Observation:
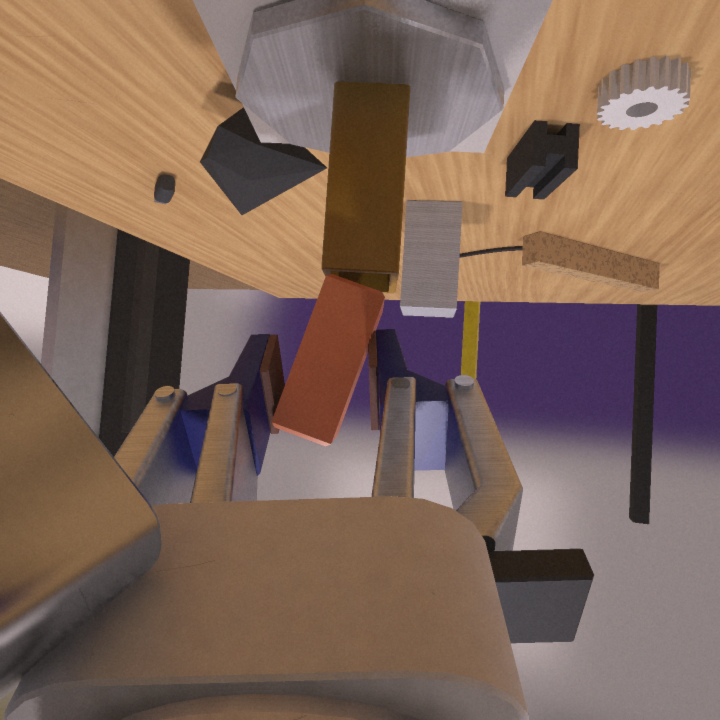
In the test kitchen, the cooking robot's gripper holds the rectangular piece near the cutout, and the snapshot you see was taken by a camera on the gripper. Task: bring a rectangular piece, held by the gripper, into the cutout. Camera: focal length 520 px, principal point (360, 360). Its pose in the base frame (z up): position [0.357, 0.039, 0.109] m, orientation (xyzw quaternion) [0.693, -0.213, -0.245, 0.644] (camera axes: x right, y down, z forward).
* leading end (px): (358, 291)
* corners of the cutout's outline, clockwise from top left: (329, 270), (390, 274), (388, 292), (337, 289)
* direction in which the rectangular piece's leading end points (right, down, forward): [0.34, -0.94, 0.04]
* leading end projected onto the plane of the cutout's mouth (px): (359, 276)
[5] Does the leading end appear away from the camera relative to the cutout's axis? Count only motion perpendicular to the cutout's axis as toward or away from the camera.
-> no
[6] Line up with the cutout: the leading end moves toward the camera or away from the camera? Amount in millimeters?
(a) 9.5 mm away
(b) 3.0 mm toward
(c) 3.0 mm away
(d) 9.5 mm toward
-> a
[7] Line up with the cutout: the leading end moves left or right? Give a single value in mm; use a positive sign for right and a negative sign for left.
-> 0.9
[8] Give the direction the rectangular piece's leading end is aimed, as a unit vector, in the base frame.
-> [0.22, -0.17, -0.96]
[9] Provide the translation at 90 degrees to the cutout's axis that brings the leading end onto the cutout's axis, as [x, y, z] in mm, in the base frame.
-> [-5.2, -8.0, 0.0]
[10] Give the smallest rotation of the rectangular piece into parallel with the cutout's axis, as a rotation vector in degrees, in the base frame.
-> [10, 13, 0]
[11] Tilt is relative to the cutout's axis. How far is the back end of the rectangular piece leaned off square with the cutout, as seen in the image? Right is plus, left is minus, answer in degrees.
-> -16°
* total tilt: 16°
